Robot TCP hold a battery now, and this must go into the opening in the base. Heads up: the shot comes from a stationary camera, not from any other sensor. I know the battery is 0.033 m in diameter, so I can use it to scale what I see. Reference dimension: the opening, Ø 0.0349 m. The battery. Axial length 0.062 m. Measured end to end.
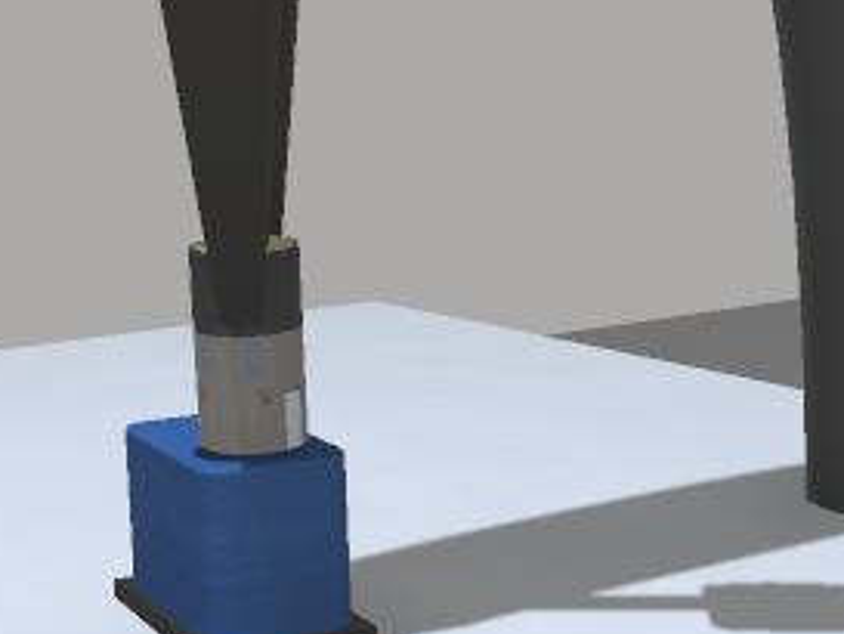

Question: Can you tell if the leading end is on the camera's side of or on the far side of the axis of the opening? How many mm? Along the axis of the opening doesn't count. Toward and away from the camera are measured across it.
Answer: Unclear from this view: somewhere between 5 mm to the camera's side and 13 mm to the far side. I'd look again from closer, or from another side.
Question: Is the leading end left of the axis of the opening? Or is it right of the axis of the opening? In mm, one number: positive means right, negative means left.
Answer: 1
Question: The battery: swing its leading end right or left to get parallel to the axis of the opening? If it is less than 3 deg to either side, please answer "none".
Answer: none
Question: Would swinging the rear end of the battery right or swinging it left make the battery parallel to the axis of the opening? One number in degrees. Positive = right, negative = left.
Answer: 0
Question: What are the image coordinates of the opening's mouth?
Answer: [250, 449]
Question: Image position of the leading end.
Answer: [254, 441]
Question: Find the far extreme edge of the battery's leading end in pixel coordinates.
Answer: [253, 427]
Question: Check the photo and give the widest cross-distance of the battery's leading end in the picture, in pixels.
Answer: 108
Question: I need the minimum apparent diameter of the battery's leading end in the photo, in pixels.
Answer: 28
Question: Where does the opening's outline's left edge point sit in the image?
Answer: [192, 452]
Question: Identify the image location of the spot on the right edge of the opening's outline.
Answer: [307, 447]
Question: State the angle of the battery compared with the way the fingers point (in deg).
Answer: 2
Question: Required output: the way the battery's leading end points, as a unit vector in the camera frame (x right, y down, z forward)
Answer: [0.07, 0.98, 0.20]
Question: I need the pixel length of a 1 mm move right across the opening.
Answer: 3.3
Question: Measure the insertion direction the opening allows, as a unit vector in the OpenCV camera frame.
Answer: [0.06, 0.99, 0.16]
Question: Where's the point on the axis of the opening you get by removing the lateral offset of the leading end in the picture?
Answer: [249, 441]
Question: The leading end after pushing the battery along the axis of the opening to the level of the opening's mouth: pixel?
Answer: [254, 448]
